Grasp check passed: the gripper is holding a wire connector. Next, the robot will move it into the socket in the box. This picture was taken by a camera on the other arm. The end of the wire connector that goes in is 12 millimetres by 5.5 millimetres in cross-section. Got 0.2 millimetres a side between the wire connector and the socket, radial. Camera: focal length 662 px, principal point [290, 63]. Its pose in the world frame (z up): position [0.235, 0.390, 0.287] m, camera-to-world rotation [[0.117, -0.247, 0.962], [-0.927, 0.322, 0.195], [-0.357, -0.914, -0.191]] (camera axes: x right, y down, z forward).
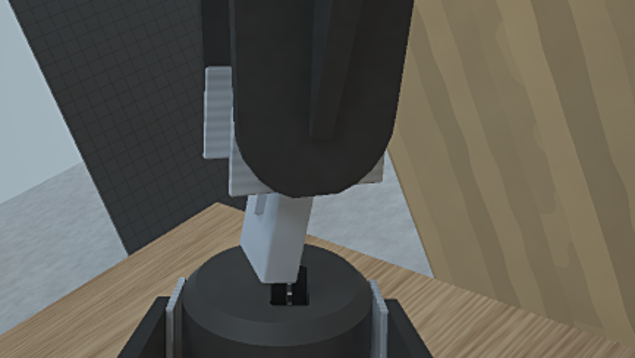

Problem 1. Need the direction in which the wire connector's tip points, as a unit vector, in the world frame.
[-0.08, 0.52, -0.85]
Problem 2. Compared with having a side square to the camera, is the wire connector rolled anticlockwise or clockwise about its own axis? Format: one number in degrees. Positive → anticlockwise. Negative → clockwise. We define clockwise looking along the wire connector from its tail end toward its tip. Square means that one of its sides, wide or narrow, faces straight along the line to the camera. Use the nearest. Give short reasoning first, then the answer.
Across its tip, its midline runs from [249, 263] to [283, 262]
Square to the camera, that would run from [248, 259] to [284, 266]
So it's rolled about 24° anticlockwise
So: 24
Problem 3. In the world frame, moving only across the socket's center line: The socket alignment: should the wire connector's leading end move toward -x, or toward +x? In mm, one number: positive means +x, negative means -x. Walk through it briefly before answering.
Move to the right ≈ 3.6 mm, along [0.13, -0.92, -0.37]
Move further from the camera ≈ 3.1 mm, along [0.99, 0.14, -0.02]
x: 3.6 × 0.13 + 3.1 × 0.99 = 3.5 mm
So: 3.5
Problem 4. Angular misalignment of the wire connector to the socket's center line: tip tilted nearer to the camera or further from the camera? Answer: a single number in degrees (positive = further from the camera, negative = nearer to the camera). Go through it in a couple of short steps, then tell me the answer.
If it were straight, the wire connector would be seen about 63° from end-on
It's seen about 62° from end-on
Its tail end leans 63 - 62 = 1° nearer to the camera, so its tip points further from the camera
So: 1
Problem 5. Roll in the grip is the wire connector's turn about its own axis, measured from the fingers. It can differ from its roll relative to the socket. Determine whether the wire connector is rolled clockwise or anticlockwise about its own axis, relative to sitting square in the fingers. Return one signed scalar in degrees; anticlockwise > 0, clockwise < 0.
0
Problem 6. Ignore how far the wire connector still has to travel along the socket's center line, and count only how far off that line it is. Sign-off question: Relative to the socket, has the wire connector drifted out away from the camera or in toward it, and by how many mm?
In toward the camera, 3.1 mm
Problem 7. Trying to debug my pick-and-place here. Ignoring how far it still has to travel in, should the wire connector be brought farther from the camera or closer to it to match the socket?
Farther
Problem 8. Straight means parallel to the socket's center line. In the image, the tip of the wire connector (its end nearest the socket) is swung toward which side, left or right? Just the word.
left
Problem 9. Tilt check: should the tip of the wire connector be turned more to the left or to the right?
right
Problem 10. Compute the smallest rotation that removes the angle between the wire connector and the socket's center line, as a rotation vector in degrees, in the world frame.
[-10, -1, 0]
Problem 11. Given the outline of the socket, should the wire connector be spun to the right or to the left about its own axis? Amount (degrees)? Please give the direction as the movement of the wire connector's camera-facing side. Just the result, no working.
left, 20°
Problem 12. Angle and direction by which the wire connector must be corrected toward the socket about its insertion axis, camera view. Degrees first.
20° clockwise
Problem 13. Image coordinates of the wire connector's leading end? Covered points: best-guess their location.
[266, 262]
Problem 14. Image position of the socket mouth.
[289, 284]
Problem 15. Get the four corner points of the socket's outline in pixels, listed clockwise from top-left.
[271, 265], [307, 265], [309, 306], [270, 305]
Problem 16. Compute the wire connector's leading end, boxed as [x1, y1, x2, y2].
[238, 243, 297, 284]
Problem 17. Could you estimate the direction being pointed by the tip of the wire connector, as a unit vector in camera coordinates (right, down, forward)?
[-0.19, 0.96, 0.19]
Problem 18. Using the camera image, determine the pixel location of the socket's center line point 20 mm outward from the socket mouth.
[291, 162]
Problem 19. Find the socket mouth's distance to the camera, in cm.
11.0 cm
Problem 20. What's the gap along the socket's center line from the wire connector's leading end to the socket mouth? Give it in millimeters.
5.2 mm
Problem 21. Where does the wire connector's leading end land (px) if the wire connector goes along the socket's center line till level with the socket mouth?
[266, 294]
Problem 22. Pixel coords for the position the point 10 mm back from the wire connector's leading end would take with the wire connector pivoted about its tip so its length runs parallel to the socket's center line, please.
[267, 200]
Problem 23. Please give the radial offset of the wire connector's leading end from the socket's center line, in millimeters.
4.8 mm
